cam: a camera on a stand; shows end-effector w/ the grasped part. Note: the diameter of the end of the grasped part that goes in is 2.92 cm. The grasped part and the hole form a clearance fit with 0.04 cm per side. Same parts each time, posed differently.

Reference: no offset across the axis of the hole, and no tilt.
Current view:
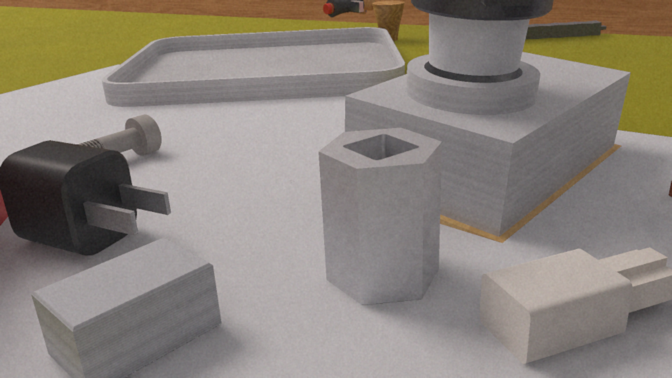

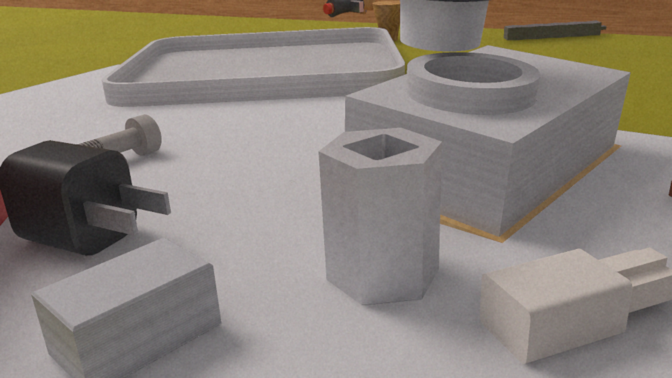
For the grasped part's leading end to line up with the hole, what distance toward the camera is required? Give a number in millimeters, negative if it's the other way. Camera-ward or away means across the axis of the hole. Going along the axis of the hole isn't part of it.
25

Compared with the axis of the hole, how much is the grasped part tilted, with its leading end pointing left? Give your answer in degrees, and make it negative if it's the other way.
0

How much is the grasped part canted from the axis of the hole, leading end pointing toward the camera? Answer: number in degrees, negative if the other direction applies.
0
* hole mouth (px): (472, 68)
